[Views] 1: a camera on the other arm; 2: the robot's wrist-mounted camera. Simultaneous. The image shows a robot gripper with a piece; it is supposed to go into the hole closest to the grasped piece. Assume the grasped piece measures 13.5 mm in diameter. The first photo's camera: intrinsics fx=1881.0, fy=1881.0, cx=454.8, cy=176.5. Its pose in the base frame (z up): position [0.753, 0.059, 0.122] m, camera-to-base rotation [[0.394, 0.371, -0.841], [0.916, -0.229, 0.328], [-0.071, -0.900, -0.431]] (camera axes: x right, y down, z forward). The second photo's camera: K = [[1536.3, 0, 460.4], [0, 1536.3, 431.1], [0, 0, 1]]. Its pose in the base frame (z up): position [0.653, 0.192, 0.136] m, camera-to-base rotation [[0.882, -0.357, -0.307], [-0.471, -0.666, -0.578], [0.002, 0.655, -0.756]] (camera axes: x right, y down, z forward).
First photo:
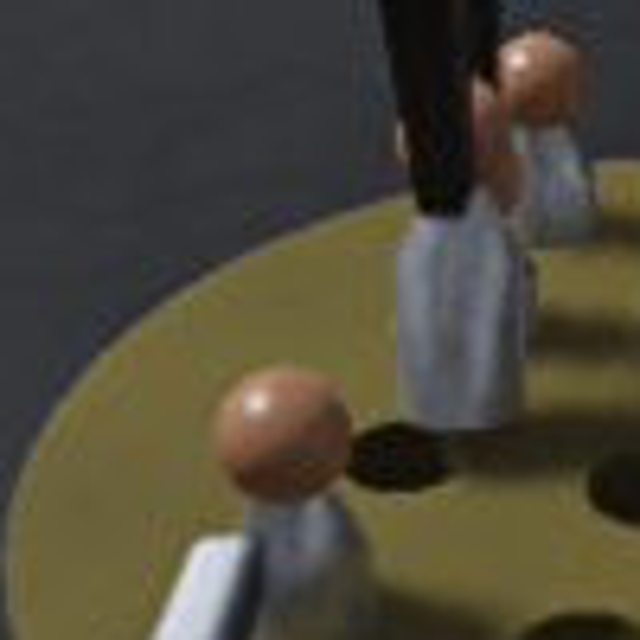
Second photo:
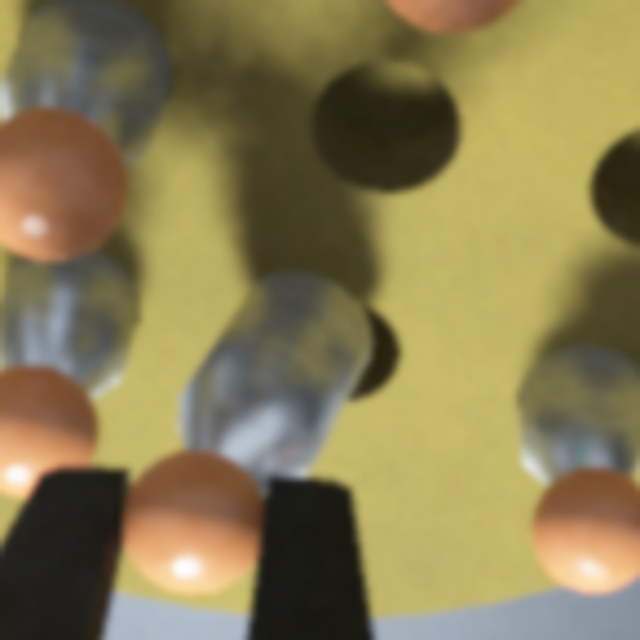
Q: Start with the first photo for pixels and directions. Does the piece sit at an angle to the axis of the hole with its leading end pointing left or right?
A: left

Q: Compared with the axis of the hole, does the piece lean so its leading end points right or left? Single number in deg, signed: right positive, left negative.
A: -4

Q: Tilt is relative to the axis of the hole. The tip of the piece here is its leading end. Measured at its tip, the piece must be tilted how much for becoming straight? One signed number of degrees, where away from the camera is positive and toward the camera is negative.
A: +14°

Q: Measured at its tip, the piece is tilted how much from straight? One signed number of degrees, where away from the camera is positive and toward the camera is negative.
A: -14°

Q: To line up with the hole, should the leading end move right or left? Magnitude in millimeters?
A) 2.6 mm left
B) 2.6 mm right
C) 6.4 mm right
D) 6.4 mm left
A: D

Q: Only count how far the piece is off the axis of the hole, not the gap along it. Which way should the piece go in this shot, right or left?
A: It should go left.

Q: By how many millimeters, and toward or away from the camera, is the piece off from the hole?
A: 1.1 mm away from the camera.

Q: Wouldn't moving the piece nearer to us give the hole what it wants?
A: Yes
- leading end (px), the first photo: (462, 412)
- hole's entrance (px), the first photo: (404, 455)
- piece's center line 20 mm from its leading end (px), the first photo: (458, 225)
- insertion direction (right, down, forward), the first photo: [0.07, 0.90, 0.43]
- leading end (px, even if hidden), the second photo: (308, 326)
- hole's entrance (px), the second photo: (333, 351)
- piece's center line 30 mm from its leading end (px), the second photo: (191, 527)
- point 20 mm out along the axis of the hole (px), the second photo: (320, 483)
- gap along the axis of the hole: 3.9 mm
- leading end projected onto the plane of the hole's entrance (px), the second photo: (310, 303)
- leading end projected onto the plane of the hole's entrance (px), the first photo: (464, 443)
